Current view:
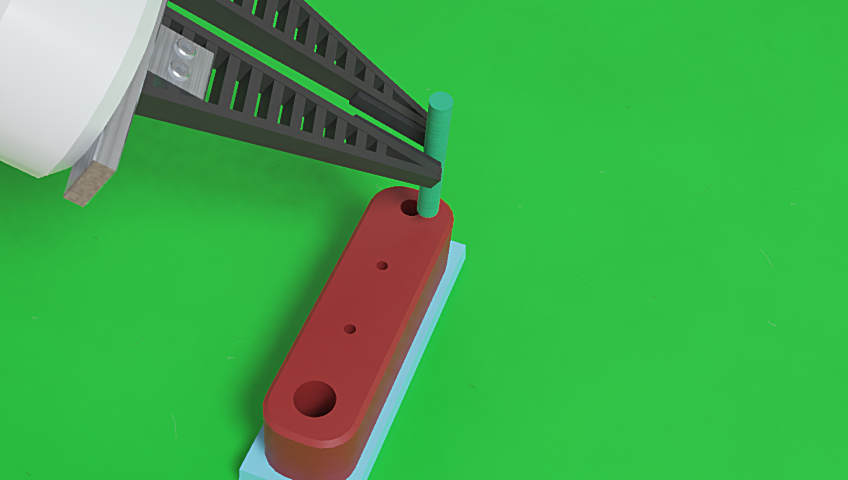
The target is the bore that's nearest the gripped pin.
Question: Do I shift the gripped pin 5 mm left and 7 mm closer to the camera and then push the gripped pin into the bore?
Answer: Not yet. That move goes the wrong way. Swing the gripped pin's tail end 7° farther from the camera, pivoting on its tip. Move the gripped pin 5 mm left and 7 mm farther from the camera. Then guide it straight in.
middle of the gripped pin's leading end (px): x=427, y=208
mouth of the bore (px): x=411, y=207
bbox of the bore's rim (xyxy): [400, 199, 422, 216]
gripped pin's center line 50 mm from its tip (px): x=440, y=109
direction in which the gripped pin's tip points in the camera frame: [-0.07, 0.55, 0.83]
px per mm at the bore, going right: 3.0
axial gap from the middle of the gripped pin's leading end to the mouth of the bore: 8 mm
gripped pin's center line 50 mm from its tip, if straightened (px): x=442, y=95
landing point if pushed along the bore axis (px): x=425, y=224
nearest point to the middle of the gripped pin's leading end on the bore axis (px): x=413, y=191
